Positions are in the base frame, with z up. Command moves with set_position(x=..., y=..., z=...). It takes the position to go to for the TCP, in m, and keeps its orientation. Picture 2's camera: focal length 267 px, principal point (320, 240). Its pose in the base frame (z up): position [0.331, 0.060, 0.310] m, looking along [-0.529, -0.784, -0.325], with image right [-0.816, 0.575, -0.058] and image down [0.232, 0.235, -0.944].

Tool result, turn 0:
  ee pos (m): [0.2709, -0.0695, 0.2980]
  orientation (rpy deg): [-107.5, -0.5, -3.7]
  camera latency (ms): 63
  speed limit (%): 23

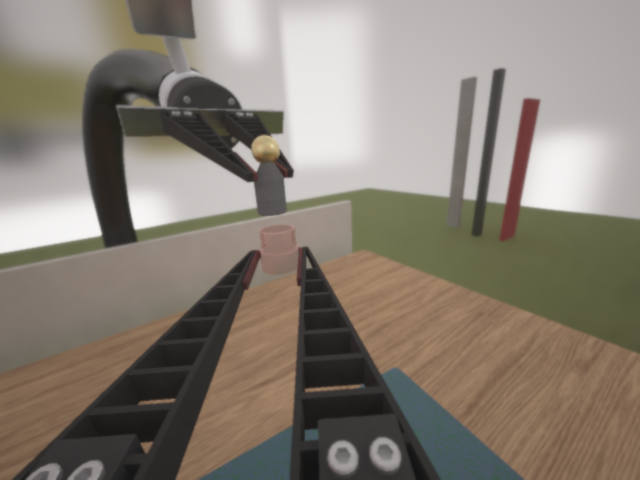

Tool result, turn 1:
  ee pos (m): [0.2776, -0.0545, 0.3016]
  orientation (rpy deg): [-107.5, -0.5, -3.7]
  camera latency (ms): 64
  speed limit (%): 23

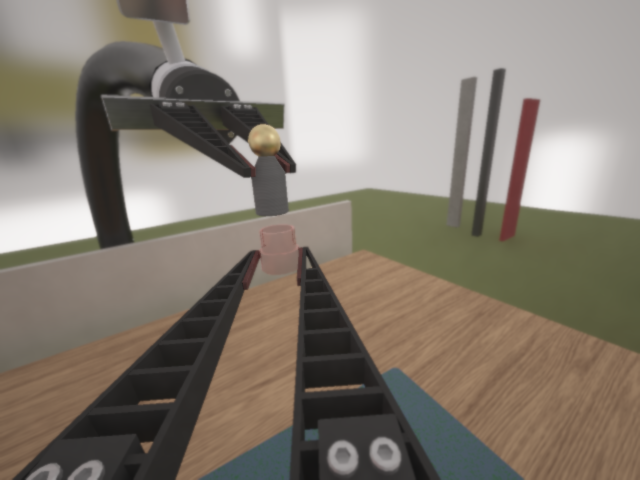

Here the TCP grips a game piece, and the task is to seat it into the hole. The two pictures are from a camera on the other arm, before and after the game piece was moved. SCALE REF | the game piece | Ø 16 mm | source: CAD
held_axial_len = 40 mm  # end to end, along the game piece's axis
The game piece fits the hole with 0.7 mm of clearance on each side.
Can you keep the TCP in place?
set_position(x=0.2776, y=-0.0545, z=0.3016)
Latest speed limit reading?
23%
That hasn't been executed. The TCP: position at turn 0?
[0.2709, -0.0695, 0.2980]
